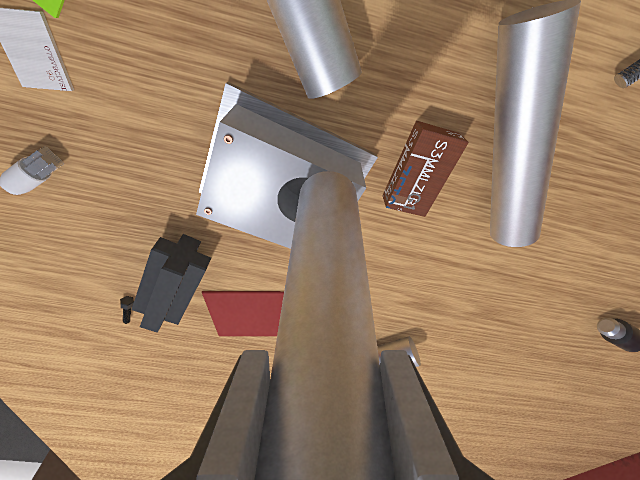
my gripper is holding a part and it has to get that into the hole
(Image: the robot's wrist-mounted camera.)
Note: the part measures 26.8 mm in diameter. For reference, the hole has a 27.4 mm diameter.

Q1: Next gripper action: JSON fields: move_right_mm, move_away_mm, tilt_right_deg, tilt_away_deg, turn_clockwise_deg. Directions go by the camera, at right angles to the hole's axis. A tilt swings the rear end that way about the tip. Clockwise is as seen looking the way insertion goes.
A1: {"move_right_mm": -11.6, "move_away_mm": 8.7, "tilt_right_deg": 1, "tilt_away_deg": -1, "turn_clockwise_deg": 0}
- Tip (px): (328,197)
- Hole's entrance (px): (304,201)
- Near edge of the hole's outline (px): (304,177)
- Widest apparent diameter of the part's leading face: 57 px
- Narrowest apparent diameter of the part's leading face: 49 px
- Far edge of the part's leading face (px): (326,220)
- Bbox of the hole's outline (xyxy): [277, 177, 330, 223]
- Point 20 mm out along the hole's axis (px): (301,224)
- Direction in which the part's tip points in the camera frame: [0.03, -0.63, 0.77]
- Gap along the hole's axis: 9.4 mm
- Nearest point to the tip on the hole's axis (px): (302,211)
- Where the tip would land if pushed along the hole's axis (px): (327,187)
